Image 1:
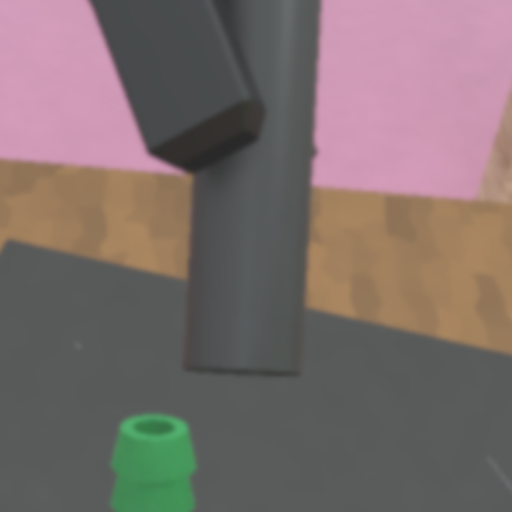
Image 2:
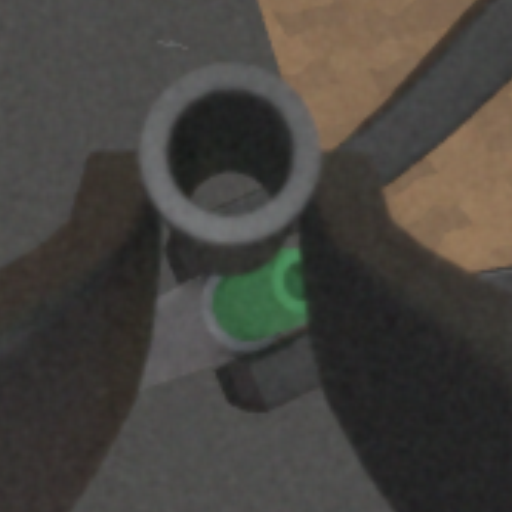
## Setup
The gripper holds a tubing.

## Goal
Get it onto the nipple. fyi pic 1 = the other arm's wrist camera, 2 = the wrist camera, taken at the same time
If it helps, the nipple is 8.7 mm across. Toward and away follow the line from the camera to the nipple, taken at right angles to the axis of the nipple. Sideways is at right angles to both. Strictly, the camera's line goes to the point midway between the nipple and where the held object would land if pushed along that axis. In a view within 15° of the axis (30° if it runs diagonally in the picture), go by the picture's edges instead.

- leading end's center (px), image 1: (242, 373)
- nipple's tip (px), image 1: (154, 427)
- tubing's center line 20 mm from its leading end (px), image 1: (252, 180)
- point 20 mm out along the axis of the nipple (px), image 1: (158, 230)
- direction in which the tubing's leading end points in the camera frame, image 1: [-0.05, 1.00, 0.04]
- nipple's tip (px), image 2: (301, 281)
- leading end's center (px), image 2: (230, 216)
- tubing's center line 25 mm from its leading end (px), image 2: (230, 191)
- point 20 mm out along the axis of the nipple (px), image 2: (379, 248)
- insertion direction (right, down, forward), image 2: [-0.36, 0.28, 0.89]
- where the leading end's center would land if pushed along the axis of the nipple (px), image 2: (218, 223)
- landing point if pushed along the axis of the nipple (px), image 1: (240, 407)
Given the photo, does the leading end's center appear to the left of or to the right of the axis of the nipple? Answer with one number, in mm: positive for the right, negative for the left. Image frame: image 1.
9
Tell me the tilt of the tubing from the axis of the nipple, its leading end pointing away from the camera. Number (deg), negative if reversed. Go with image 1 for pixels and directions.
-20
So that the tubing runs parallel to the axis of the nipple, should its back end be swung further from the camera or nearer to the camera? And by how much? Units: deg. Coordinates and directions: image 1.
nearer, 20°
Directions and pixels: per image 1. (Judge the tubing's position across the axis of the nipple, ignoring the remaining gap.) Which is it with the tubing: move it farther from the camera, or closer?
Move it closer to the camera, 6 mm.
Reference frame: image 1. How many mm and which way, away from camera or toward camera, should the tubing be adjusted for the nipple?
6 mm toward the camera.
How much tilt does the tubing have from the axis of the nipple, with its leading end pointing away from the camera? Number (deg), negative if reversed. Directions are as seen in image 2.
20
